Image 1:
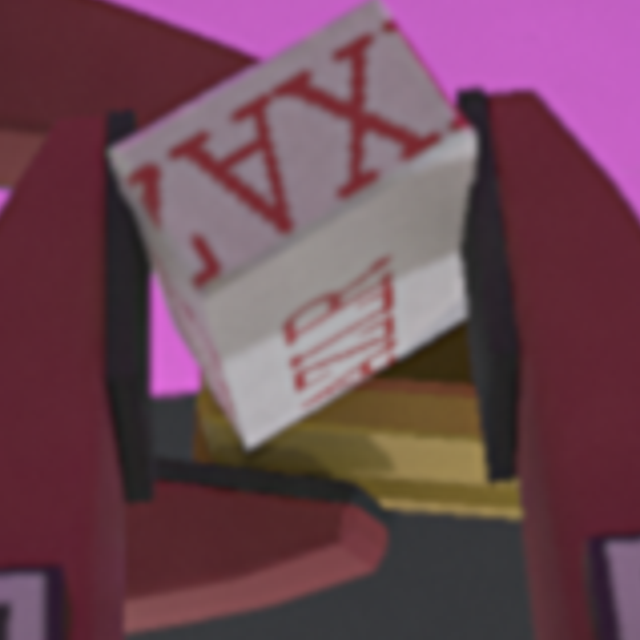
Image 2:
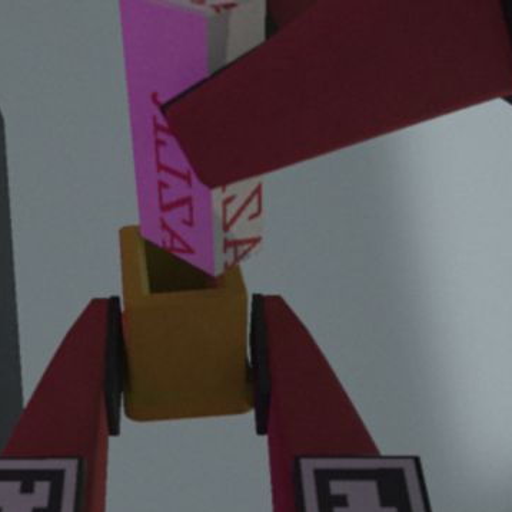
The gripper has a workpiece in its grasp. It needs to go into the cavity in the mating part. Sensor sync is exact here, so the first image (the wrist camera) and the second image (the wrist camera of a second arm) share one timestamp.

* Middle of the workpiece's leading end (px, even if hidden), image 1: [318, 324]
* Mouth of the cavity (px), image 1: [391, 302]
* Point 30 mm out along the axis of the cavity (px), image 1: [399, 182]
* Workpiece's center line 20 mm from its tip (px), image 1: [305, 242]
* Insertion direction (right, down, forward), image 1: [0.07, 0.29, 0.95]
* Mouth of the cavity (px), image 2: [178, 258]
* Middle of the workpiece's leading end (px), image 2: [200, 245]
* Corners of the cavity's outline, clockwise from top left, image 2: [143, 234], [205, 229], [218, 284], [149, 290]
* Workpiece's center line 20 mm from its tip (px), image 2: [195, 127]
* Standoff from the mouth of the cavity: 5.0 mm
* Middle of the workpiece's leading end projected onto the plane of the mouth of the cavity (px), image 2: [201, 272]
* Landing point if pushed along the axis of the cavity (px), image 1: [319, 340]
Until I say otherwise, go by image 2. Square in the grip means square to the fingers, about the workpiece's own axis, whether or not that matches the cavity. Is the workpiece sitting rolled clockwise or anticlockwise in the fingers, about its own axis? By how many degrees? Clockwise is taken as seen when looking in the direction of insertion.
Anticlockwise, 28.2°
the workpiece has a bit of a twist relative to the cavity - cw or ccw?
ccw
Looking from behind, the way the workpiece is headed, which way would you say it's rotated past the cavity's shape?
Counterclockwise.
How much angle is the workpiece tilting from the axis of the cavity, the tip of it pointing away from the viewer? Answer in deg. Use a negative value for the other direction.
1.8
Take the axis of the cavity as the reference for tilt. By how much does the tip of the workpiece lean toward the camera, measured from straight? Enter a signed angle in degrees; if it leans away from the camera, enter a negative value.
-1.8°
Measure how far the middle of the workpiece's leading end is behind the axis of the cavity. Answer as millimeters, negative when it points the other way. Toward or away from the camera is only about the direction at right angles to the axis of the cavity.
-4.8
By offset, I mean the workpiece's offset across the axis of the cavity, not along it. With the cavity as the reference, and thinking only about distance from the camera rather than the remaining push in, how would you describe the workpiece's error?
Closer to the camera than the target
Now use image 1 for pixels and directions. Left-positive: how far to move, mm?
-5.4 mm
